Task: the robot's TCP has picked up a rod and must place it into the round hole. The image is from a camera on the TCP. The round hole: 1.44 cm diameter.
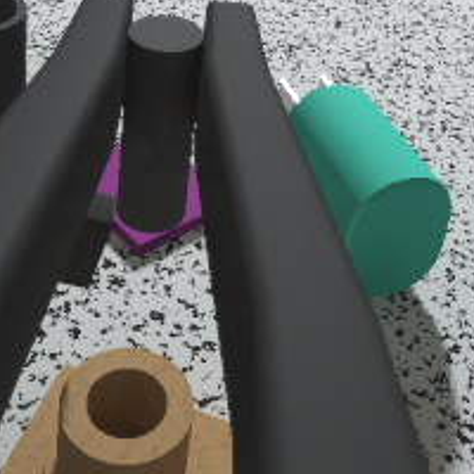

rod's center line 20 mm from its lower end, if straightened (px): (159, 117)
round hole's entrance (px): (127, 402)
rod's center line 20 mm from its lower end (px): (159, 117)
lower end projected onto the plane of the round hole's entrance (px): (140, 325)
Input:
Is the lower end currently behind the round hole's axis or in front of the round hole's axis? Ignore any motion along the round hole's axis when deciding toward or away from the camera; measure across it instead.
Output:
behind
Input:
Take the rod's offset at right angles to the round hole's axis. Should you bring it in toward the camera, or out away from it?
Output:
In toward the camera
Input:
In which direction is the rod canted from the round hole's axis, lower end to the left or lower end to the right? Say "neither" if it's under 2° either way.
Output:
neither
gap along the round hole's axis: 28.3 mm
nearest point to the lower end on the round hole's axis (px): (138, 278)
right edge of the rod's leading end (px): (185, 211)
